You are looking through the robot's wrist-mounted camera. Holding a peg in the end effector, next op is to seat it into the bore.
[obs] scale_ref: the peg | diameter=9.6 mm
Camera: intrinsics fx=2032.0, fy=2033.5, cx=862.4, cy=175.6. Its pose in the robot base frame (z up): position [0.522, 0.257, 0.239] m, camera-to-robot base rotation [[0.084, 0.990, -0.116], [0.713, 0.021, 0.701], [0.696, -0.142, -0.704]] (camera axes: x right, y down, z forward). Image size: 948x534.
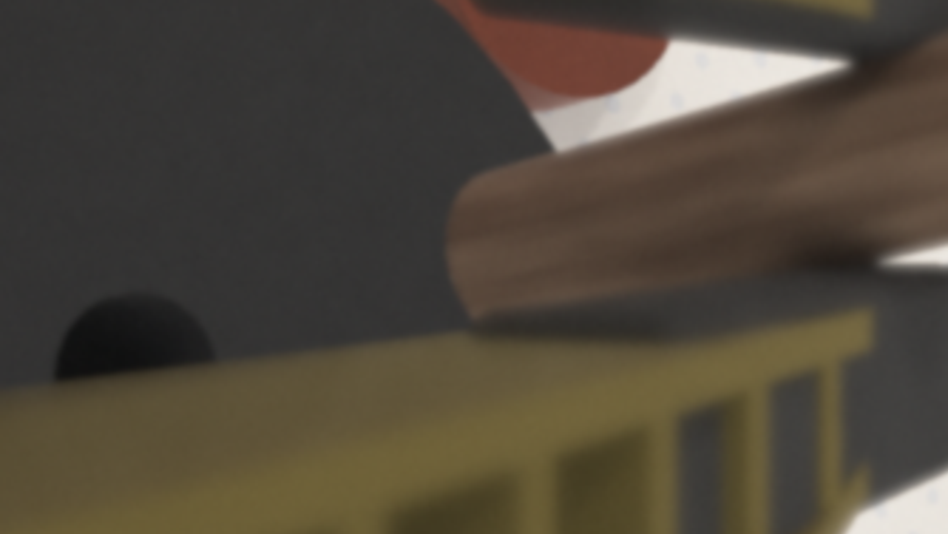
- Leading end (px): (494, 262)
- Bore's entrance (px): (138, 376)
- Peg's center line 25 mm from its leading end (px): (868, 162)
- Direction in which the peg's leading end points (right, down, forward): [-0.82, 0.21, 0.53]
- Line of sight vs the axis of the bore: 25.1°
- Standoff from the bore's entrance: 33.7 mm
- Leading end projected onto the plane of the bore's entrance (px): (205, 319)
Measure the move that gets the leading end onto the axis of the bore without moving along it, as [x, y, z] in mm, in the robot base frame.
[3.6, -4.8, 0.0]
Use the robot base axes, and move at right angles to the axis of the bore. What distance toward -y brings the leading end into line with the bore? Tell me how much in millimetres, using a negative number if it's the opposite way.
4.8
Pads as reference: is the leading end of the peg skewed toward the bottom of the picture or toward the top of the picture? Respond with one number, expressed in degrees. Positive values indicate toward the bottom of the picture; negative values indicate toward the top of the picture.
12.5
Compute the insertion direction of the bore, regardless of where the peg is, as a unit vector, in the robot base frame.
[0.00, 0.00, -1.00]
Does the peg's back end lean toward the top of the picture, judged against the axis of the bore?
Yes
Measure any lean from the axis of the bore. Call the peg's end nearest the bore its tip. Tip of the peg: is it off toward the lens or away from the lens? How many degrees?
Toward the lens, 12.5°
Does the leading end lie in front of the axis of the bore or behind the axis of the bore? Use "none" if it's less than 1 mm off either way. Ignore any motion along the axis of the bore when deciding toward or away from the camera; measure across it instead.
Behind
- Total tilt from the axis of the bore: 12.8°
